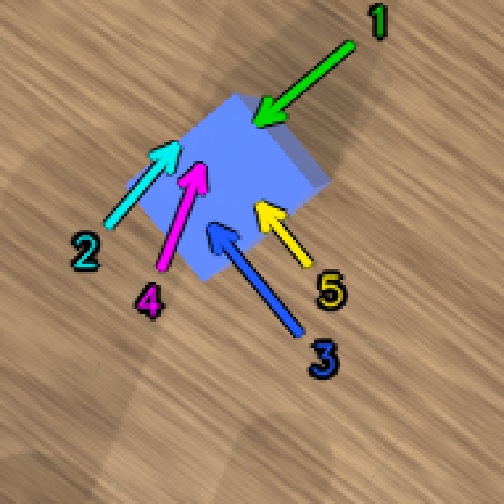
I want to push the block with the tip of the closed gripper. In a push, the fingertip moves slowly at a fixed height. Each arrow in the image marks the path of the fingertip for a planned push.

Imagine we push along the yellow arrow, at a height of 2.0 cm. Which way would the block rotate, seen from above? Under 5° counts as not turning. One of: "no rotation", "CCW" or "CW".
no rotation
